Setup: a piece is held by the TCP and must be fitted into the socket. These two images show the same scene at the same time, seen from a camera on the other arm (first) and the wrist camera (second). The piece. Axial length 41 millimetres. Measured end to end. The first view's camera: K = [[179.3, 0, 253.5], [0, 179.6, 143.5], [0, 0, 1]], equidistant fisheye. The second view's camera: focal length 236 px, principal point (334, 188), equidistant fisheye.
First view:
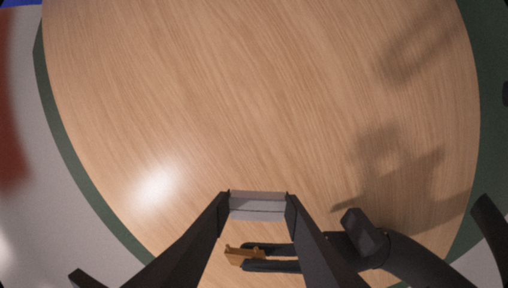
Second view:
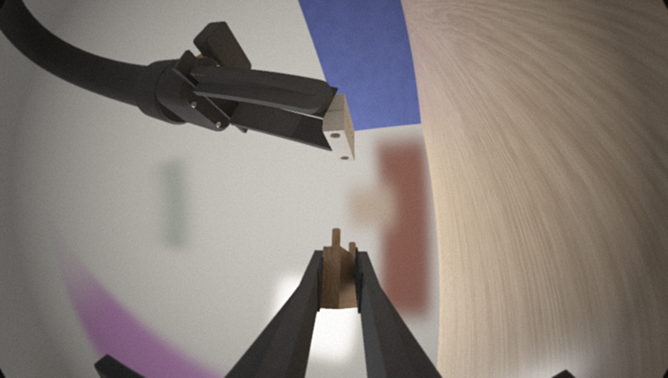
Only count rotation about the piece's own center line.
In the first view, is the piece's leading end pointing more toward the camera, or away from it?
toward
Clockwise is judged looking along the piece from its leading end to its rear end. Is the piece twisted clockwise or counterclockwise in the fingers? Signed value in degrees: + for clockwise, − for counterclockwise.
+19
